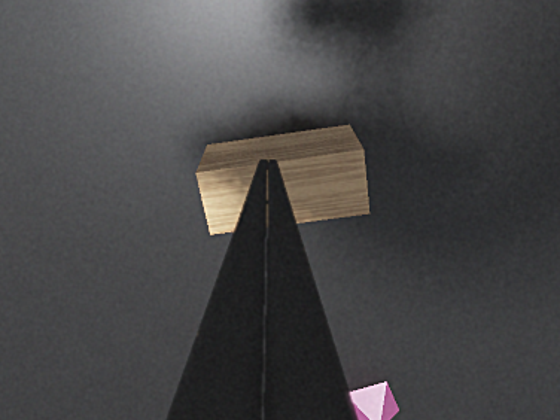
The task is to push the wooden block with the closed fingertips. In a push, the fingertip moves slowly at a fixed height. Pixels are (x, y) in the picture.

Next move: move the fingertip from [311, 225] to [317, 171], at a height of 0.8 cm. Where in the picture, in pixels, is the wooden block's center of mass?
[283, 177]

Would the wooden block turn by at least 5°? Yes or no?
Yes
